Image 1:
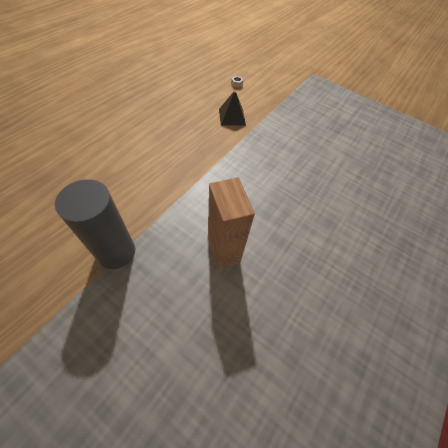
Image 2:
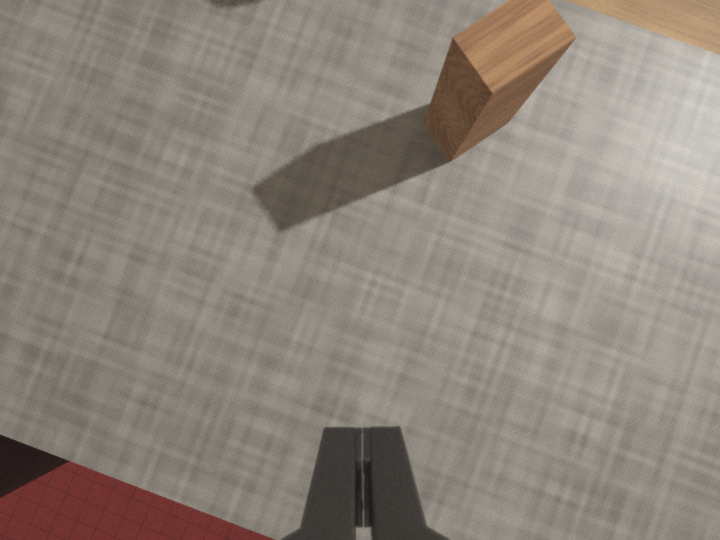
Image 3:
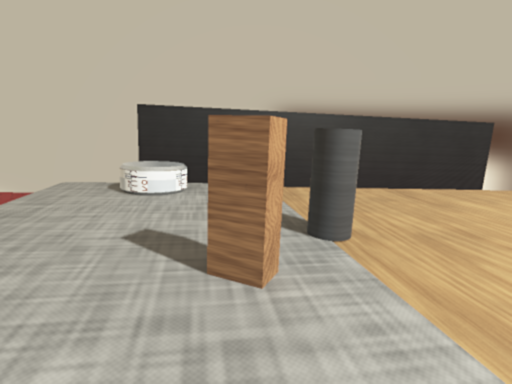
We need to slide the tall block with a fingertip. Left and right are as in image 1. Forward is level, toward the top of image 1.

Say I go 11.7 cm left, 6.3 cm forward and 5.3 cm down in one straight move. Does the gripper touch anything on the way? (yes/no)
yes
